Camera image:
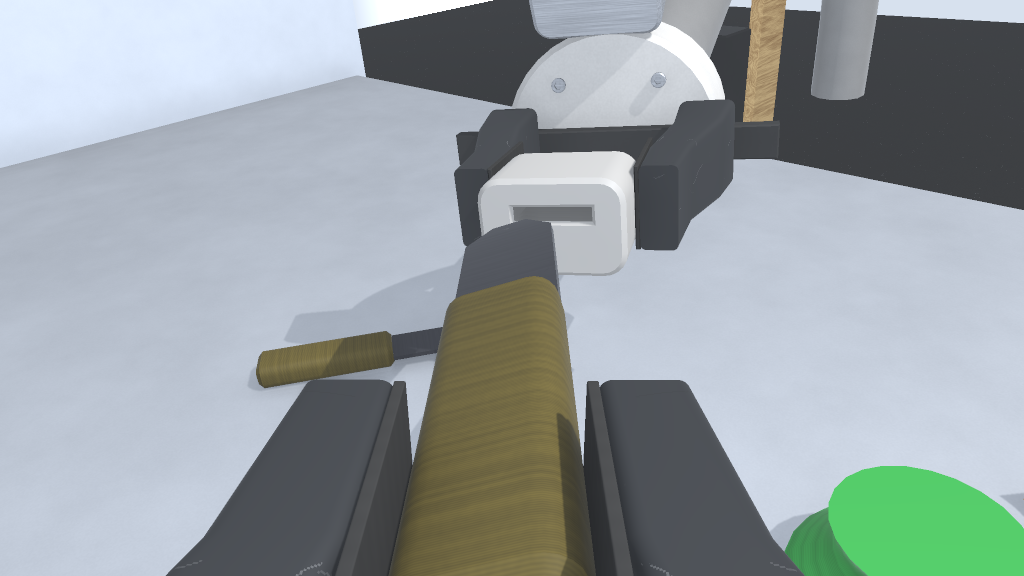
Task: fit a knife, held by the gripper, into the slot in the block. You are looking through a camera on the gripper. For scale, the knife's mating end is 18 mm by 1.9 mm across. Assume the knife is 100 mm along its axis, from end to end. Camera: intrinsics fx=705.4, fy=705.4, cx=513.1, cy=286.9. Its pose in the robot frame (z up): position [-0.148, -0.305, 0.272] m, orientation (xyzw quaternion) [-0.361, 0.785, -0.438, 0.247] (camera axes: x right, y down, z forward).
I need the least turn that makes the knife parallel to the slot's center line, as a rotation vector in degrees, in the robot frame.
[-1, 1, -16]
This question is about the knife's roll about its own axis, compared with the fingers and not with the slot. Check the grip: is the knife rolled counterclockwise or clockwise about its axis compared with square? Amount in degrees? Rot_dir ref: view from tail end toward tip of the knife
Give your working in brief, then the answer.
Across its tip, its midline runs from (493, 230) to (526, 220)
Square in the fingers, that would run from (492, 225) to (527, 225)
So it's rolled about 17° counterclockwise
=> 17° counterclockwise
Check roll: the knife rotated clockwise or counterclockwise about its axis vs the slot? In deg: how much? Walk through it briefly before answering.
Across its tip, its midline runs from (493, 230) to (526, 220)
Matched to the slot, that would run from (492, 227) to (527, 224)
So it's rolled about 12° counterclockwise
=> 12° counterclockwise
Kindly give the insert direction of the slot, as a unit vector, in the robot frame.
[0.58, -0.81, -0.09]
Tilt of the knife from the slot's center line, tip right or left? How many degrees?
16° left
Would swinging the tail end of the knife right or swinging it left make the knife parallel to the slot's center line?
Left
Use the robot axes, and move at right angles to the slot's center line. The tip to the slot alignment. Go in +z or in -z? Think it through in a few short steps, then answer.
Move right ≈ 3.4 mm, along [-0.82, -0.58, -0.05]
Move down in the image ≈ 5.3 mm, along [-0.01, 0.10, -1.00]
z: 3.4 × -0.05 + 5.3 × -1.0 = -5.5 mm
=> -z
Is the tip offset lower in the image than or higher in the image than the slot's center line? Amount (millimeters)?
5.3 mm higher
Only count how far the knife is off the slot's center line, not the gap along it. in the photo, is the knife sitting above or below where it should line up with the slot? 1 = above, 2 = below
1
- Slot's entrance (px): (551, 215)
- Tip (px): (509, 225)
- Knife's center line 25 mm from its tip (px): (507, 273)
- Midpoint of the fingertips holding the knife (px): (497, 465)
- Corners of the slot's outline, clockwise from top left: (511, 208), (591, 208), (591, 222), (513, 222)
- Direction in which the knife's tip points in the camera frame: [0.01, -0.42, 0.91]
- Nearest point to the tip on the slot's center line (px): (525, 250)
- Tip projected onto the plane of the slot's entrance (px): (537, 192)
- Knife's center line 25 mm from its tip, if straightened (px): (469, 273)
